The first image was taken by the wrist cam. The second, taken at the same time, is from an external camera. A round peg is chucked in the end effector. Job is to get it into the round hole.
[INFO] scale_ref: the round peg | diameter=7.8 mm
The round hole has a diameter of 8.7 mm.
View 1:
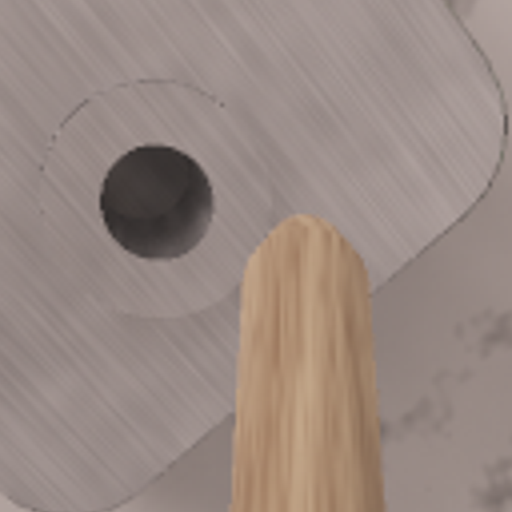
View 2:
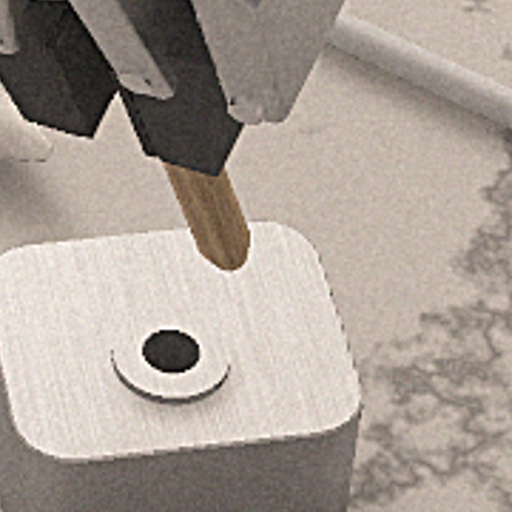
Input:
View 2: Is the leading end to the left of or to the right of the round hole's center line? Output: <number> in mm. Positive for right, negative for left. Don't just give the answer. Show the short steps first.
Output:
Leading end at [230, 256], round hole at [171, 351]
Gap along the axis ≈ 25.7 mm
Pushed straight in, it lands at [218, 369]
Its miss has a component of 49.0 px right
Scale that way ≈ 6.76 px/mm
Offset = 49.0 / 6.76 = 7.2 mm
So: 7.2
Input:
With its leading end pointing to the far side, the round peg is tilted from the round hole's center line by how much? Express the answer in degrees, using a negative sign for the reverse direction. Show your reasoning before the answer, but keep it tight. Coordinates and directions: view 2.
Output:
Leading end at [230, 256]
20 mm back along its center line: [202, 186]
If it were straight, that would be at [240, 162]
The difference has a component of 22.7 px to the near side
At about 5.19 px/mm, that's 22.7 / 5.19 = 4.4 mm
Its tail end leans asin(4.4 / 20) = 13° that way, so its leading end points to the far side
So: 13
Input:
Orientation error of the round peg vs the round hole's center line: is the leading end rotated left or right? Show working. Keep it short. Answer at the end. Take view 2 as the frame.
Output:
Leading end at [230, 256]
20 mm back along its center line: [202, 186]
If it were straight, that would be at [240, 162]
The difference has a component of 35.4 px left
At about 7.22 px/mm, that's 35.4 / 7.22 = 4.9 mm
Its tail end leans asin(4.9 / 20) = 14° that way, so its leading end points right
So: Right
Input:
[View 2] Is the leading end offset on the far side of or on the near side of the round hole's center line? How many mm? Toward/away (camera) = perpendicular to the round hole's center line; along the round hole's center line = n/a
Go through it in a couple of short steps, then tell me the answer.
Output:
Leading end at [230, 256], round hole at [171, 351]
Gap along the axis ≈ 25.7 mm
Pushed straight in, it lands at [218, 369]
Its miss has a component of 12.9 px to the near side
Scale that way ≈ 5.11 px/mm
Offset = 12.9 / 5.11 = 2.5 mm
So: 2.5 mm to the near side
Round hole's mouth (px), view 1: [157, 203]
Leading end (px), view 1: [305, 252]
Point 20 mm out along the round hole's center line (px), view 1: [178, 246]
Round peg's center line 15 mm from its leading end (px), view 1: [307, 374]
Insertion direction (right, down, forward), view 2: [0.06, 0.72, 0.69]
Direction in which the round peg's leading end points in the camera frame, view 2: [0.34, 0.55, 0.76]
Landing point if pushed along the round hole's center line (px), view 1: [255, 196]
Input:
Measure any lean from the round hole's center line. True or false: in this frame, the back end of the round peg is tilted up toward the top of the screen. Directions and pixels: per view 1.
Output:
False
